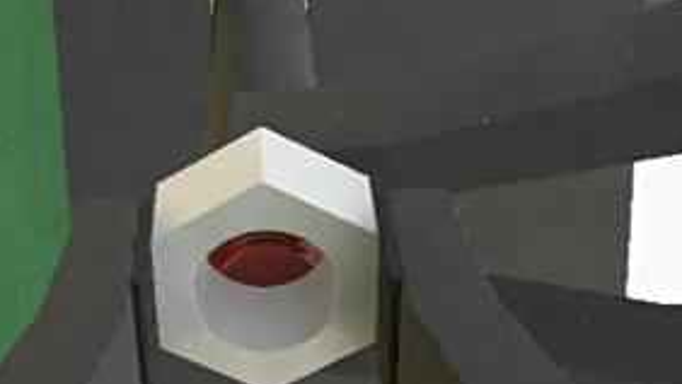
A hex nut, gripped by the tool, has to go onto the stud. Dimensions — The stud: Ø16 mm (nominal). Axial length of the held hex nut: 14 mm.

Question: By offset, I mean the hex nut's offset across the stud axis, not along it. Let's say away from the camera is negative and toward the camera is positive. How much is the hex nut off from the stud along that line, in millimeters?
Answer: +10.8 mm

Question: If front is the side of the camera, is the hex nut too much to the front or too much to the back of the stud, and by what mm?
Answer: Too much to the front, 10.8 mm.

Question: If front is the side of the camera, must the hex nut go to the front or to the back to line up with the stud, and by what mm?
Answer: To the back, 10.8 mm.
